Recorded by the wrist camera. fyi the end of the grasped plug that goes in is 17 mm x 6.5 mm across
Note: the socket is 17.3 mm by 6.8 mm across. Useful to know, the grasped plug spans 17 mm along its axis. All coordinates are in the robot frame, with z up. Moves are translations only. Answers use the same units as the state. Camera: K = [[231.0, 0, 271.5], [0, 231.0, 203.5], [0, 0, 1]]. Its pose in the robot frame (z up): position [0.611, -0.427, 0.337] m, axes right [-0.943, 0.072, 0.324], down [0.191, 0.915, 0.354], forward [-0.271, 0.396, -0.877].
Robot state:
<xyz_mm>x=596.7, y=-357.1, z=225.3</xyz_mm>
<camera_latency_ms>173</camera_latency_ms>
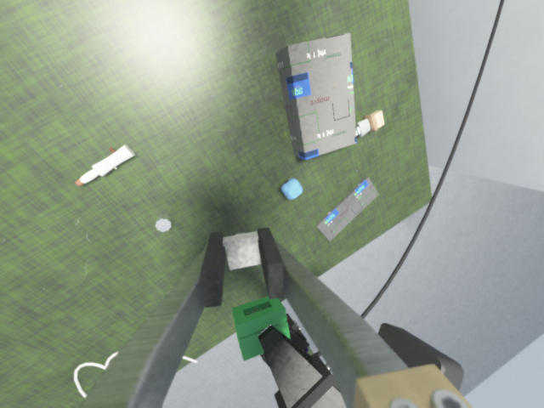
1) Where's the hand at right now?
x=596.7, y=-357.1, z=225.3
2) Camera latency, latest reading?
173 ms
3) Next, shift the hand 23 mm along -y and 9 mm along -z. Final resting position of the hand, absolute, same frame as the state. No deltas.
x=596.7, y=-380.1, z=216.3
